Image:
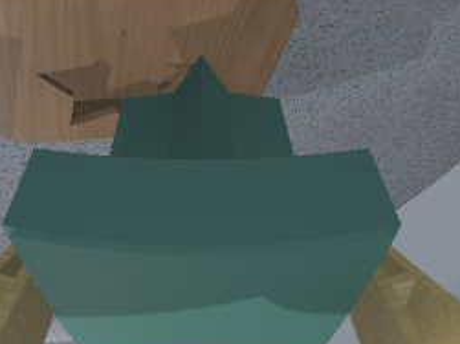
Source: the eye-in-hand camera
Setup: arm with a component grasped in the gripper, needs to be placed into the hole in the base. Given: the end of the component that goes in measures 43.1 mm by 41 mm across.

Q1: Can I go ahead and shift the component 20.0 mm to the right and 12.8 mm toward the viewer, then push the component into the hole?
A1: No. That move goes the wrong way. Tilt the component's rear end 14.7° to the right and 19.5° away from the viewer, pivoting on its leading end. Twist it 9.2° clockwise, as seen from its rear end. Shift the component 20.0 mm to the left and 12.8 mm toward the viewer. Then slide it straight in.

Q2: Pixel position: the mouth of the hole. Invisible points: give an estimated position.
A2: [118, 87]

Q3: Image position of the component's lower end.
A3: [201, 116]

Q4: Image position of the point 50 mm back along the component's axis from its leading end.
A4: [201, 270]

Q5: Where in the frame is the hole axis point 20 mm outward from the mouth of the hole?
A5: [132, 150]

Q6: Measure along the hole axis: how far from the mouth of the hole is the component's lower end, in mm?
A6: 8.6 mm

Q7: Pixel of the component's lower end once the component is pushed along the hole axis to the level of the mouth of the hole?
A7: [193, 93]
